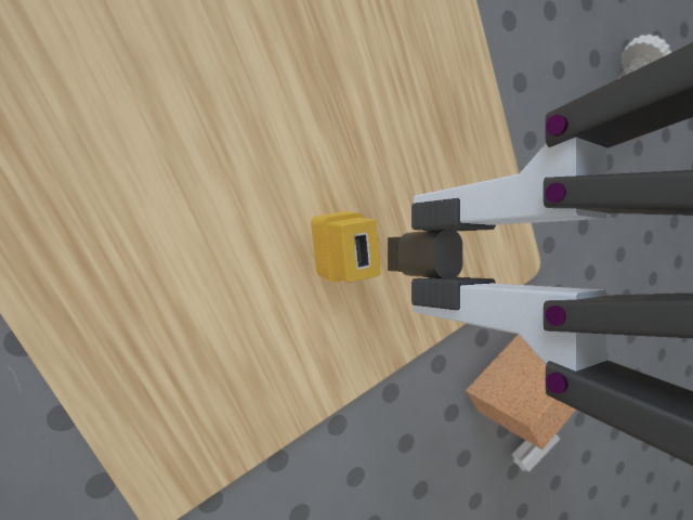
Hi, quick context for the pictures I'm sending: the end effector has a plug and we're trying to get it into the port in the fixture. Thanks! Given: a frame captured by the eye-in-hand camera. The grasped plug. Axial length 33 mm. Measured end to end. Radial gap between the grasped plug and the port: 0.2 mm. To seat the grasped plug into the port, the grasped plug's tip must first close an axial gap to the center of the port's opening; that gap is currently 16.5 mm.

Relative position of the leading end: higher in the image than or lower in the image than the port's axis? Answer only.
Higher
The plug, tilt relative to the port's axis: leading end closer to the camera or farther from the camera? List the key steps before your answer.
Leading end at [392, 254]
30 mm back along its center line: [443, 254]
If it were straight, that would be at [445, 266]
The difference has a component of 4.3 px closer to the camera
At about 2.62 px/mm, that's 4.3 / 2.62 = 1.6 mm
Its tail end leans asin(1.6 / 30) = 3° that way, so its leading end points farther from the camera
Answer: Farther
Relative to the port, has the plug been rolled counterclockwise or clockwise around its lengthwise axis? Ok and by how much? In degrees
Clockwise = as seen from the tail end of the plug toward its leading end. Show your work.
Across its leading end, its midline runs from [392, 270] to [392, 237]
Matched to the port, that would run from [394, 270] to [389, 237]
So it's rolled about 10° clockwise
Answer: Clockwise, 10°
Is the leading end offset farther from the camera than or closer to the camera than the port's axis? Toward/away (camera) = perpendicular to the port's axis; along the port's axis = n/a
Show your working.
Leading end at [392, 254], port at [362, 250]
Gap along the axis ≈ 16.5 mm
Pushed straight in, it lands at [369, 249]
Its miss has a component of 7.2 px farther from the camera
Scale that way ≈ 2.23 px/mm
Offset = 7.2 / 2.23 = 3.2 mm
Answer: Farther
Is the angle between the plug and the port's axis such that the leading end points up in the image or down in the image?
Down
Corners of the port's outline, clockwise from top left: [354, 236], [366, 234], [369, 265], [358, 267]
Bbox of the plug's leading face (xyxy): [387, 237, 397, 270]
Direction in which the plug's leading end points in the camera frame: [-0.43, 0.00, 0.90]
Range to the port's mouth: 17.7 cm
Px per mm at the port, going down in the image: 2.6
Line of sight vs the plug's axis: 31°
